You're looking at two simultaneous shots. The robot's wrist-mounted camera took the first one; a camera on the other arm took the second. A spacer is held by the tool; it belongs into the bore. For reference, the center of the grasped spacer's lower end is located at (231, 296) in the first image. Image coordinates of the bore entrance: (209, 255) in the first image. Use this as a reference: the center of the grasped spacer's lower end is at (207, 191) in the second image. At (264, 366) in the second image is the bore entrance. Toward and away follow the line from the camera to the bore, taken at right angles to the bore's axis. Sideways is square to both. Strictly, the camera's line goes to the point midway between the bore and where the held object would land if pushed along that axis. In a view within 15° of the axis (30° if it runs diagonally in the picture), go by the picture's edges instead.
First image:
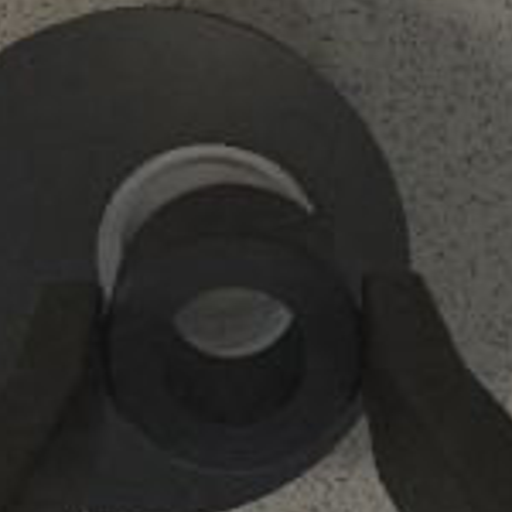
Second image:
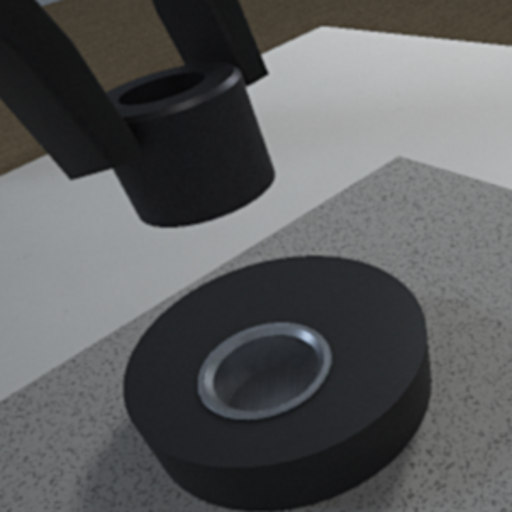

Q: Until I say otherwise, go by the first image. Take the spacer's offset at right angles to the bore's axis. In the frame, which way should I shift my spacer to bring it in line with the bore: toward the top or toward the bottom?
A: bottom
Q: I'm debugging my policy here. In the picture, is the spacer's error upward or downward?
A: Upward
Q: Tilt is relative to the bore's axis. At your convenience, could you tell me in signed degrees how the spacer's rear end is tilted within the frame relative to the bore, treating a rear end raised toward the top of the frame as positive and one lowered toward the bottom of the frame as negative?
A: -5°
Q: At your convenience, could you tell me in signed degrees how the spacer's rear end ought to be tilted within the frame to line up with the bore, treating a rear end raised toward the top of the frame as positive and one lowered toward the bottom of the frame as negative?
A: +5°
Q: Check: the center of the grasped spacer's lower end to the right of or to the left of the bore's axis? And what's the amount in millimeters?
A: right, 3.8 mm
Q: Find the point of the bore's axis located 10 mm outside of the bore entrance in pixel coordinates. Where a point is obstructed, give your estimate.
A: (209, 266)
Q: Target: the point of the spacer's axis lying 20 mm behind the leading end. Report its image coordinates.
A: (233, 347)
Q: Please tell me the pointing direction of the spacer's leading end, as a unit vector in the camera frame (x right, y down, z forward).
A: [-0.01, -0.30, 0.95]
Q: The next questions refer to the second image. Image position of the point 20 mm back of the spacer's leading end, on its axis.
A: (169, 106)
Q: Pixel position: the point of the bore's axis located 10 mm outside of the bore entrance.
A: (256, 344)
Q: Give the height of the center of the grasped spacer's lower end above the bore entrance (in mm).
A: 67.3 mm
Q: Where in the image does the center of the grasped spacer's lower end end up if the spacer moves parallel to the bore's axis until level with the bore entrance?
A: (278, 381)
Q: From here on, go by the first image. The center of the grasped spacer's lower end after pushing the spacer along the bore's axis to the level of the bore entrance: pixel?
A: (228, 211)
